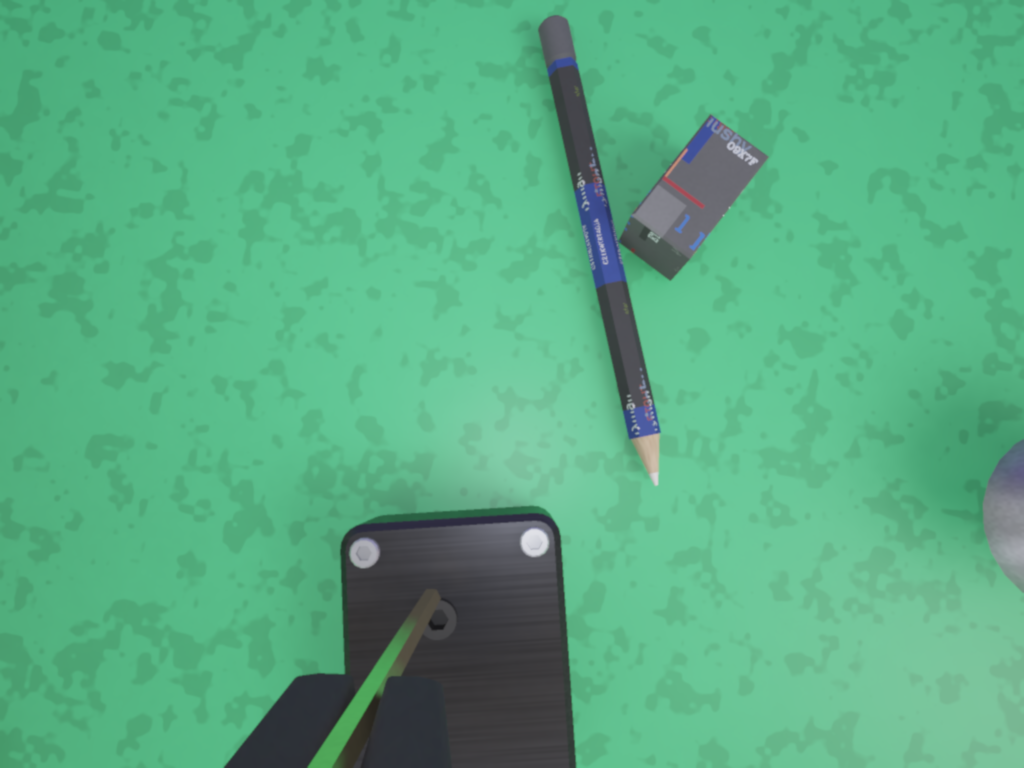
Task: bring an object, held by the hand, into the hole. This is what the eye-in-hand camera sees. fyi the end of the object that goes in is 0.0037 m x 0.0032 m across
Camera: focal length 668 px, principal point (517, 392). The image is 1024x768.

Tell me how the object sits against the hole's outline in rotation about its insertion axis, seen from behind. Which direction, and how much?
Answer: Clockwise, 6 degrees
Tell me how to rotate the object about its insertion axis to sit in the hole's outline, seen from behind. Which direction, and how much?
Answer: Counterclockwise, 6 degrees
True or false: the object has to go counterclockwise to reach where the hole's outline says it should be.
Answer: True.
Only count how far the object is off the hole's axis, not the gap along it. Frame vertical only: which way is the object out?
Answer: Toward the top
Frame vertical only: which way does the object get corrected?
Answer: Toward the bottom
